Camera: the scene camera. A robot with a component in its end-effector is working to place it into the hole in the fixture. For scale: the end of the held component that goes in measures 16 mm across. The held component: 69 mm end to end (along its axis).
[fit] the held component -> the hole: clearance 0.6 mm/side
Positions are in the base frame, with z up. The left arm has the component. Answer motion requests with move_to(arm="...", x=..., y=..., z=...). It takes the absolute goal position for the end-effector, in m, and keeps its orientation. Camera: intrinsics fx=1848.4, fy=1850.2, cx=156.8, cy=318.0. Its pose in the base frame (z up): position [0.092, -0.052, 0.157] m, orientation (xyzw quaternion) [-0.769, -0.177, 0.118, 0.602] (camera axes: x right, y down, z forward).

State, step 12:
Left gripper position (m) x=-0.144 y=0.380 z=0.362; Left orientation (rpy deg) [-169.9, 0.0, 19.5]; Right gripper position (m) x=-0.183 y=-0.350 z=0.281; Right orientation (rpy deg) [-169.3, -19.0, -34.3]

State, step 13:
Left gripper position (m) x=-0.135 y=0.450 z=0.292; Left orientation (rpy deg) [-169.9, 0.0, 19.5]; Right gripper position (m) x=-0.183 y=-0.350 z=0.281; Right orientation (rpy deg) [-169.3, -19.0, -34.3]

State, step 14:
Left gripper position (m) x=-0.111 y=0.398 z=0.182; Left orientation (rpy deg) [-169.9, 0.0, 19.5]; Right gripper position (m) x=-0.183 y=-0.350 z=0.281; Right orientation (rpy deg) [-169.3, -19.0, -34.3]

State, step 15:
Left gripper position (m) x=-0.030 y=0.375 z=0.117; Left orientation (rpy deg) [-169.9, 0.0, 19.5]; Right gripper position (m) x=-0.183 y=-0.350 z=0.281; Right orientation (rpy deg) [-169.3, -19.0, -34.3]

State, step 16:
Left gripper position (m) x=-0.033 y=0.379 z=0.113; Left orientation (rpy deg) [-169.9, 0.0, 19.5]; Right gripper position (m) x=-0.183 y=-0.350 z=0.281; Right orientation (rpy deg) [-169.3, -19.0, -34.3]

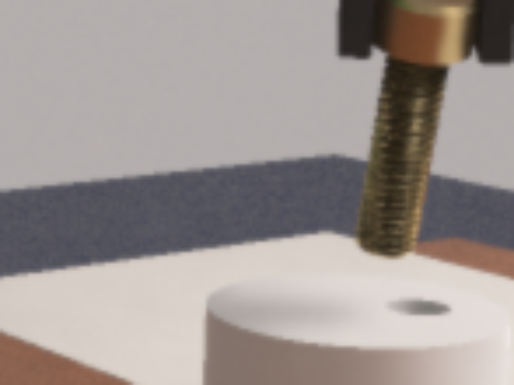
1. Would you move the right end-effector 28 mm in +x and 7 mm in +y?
move_to(arm="right", x=-0.155, y=-0.343, z=0.281)
